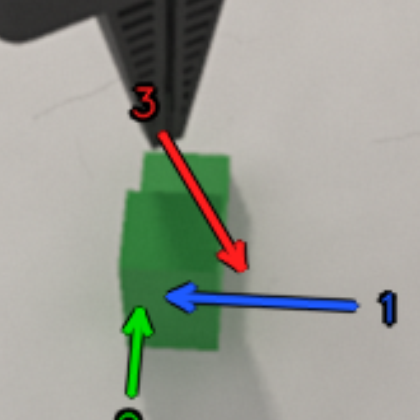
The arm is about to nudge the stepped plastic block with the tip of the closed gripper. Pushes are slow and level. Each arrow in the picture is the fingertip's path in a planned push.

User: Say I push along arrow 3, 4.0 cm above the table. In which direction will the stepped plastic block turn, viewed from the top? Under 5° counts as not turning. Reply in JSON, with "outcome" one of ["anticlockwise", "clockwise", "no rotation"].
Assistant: {"outcome": "clockwise"}
